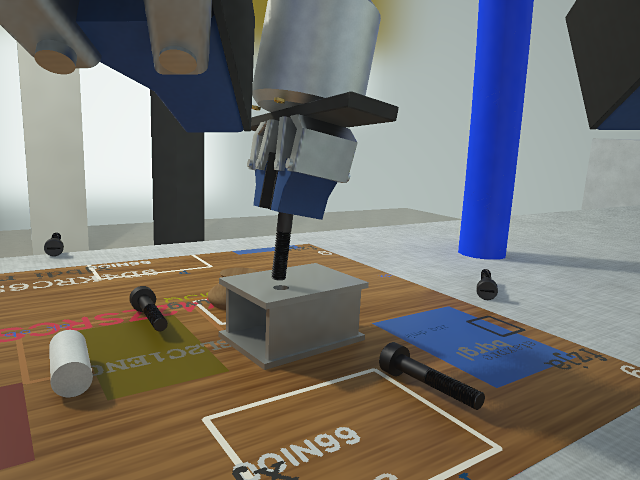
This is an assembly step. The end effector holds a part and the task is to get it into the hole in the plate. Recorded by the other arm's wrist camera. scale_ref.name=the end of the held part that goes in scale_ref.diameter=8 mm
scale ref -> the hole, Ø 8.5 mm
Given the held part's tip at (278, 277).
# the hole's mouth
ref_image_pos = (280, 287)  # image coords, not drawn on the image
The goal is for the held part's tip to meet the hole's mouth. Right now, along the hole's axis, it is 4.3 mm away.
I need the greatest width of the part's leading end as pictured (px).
14
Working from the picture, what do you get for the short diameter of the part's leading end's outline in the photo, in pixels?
5
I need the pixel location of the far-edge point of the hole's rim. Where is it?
(281, 285)
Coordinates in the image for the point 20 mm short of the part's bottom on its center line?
(282, 242)
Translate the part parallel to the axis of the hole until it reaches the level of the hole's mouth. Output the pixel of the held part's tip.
(278, 285)
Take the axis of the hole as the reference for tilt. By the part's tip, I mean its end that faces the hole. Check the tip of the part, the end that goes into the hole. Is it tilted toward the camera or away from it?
Away from it
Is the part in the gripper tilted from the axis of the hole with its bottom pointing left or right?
Left
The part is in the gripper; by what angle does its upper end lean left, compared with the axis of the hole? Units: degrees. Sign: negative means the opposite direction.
-5
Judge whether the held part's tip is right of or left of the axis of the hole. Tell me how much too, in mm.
1.5 mm left
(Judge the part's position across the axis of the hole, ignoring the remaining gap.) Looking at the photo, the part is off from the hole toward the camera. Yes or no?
No
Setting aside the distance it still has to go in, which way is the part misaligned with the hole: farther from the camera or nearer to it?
Farther
